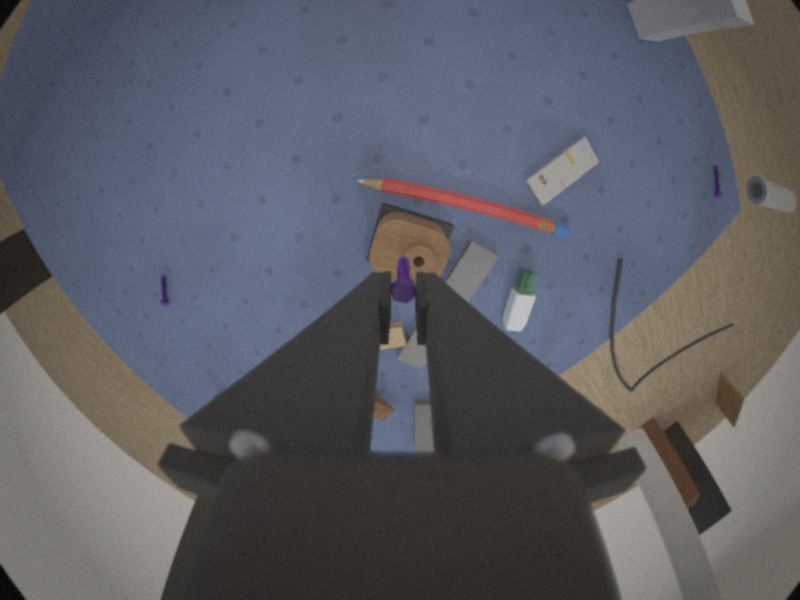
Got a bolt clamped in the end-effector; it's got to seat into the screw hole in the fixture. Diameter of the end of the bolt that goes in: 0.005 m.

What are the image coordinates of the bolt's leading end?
(403,261)
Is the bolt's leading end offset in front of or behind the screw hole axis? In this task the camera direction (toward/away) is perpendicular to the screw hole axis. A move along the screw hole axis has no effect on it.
in front
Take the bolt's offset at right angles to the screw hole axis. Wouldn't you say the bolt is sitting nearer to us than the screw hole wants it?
Yes
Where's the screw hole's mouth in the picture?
(418,261)
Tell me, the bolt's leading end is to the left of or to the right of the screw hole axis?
left
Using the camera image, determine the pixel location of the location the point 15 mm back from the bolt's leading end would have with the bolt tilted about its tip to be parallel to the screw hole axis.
(403,276)
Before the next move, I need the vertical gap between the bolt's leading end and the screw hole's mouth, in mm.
34.5
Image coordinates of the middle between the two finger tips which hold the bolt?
(403,289)
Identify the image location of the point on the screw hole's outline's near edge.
(418,256)
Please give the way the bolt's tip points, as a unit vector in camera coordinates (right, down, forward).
[-0.01, -0.47, 0.88]
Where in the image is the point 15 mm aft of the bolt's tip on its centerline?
(403,276)
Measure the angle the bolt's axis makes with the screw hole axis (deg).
0.1
